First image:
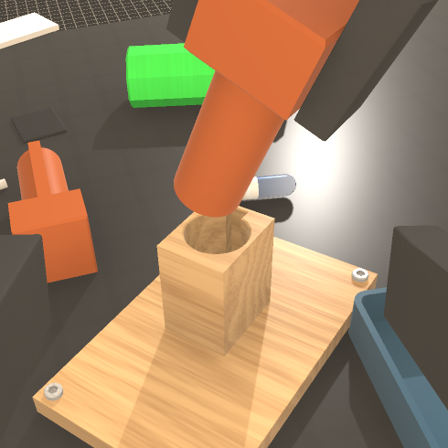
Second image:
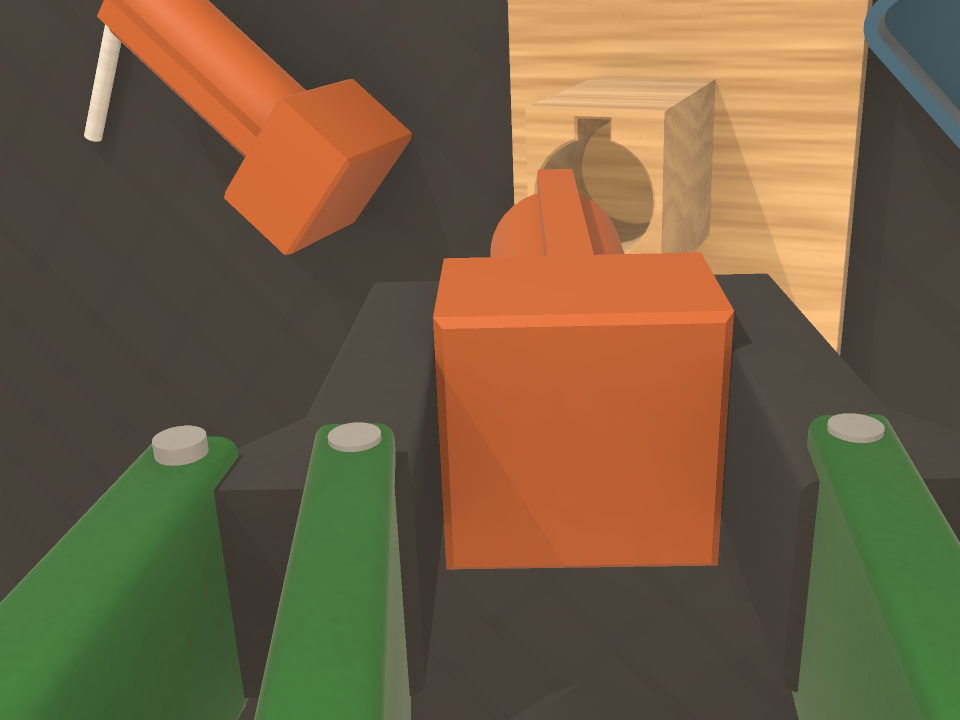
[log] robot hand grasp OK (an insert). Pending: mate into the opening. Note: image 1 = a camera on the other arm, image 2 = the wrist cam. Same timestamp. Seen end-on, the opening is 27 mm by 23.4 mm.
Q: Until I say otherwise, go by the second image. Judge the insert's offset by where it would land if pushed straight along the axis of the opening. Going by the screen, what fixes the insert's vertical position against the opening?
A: Bring it higher
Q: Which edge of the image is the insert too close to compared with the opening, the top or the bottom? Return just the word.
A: bottom
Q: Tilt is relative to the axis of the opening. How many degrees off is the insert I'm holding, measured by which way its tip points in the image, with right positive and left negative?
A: -23°
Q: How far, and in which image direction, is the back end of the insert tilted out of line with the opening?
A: 23° to the right
